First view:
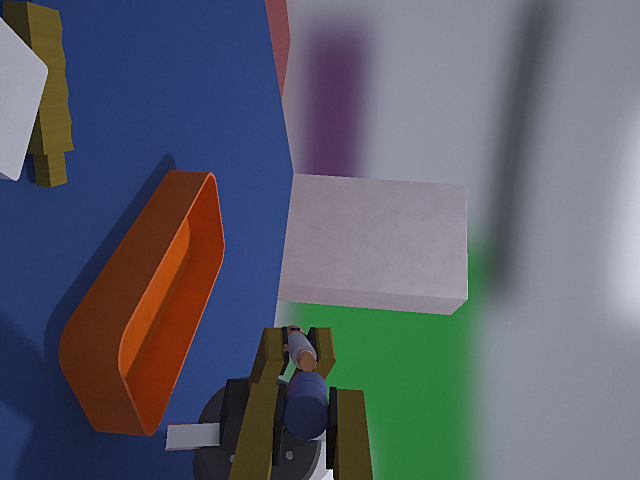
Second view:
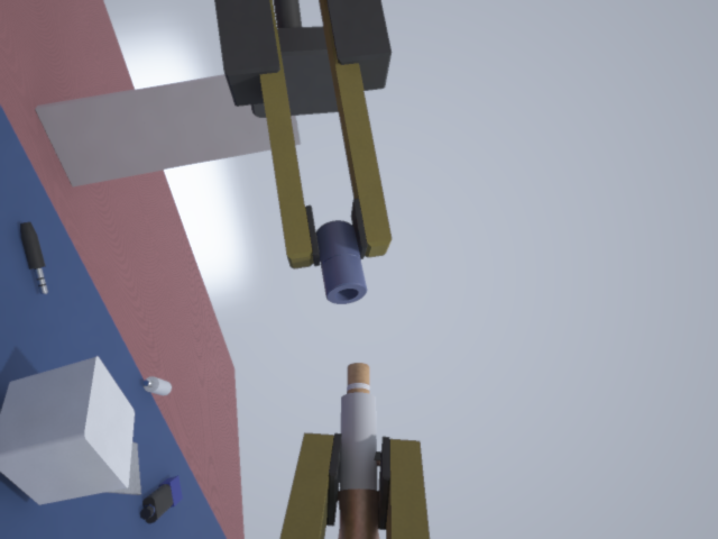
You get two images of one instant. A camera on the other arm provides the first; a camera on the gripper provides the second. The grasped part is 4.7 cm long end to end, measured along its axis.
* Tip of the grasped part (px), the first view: [308, 363]
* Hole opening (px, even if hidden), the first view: [307, 389]
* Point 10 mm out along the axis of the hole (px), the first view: [308, 380]
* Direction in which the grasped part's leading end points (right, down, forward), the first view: [0.18, 0.02, -0.98]
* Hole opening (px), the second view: [346, 294]
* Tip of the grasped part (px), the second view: [358, 366]
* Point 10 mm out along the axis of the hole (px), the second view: [352, 323]
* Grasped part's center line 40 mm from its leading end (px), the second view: [358, 518]
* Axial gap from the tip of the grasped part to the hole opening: 22.5 mm
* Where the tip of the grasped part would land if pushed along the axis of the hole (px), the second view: [345, 299]
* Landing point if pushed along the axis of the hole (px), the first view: [306, 381]

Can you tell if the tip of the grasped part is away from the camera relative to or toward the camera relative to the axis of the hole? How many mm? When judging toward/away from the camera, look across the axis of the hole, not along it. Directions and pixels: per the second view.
Away, 2.6 mm

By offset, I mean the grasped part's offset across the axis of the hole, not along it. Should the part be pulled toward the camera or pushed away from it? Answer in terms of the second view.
pulled

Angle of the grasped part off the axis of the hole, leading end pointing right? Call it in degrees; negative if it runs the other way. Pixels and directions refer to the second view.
+10

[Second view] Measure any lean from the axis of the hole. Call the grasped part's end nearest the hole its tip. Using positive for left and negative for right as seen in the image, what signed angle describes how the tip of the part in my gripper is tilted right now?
-10°

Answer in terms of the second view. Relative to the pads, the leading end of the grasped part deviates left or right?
Left
